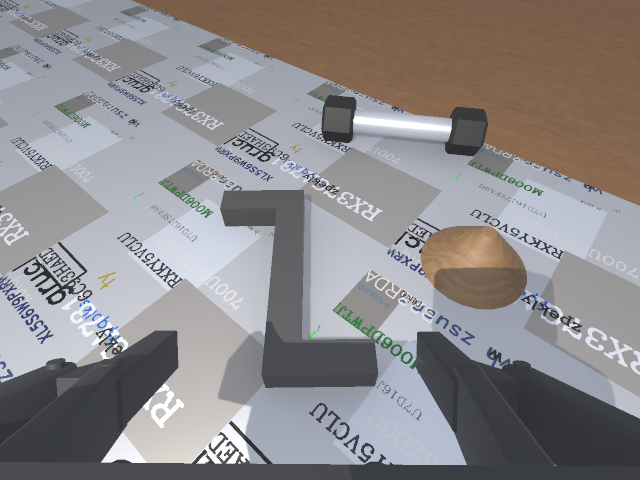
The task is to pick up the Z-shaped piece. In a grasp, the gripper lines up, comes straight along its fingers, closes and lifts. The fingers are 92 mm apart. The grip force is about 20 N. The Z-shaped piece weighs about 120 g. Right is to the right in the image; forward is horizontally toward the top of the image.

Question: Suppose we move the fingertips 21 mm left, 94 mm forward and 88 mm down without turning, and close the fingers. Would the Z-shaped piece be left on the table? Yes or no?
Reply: No

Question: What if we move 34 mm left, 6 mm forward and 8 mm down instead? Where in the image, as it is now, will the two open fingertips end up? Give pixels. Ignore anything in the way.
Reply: (104, 344) and (326, 345)

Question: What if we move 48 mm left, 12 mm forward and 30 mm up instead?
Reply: (20, 280) and (287, 281)
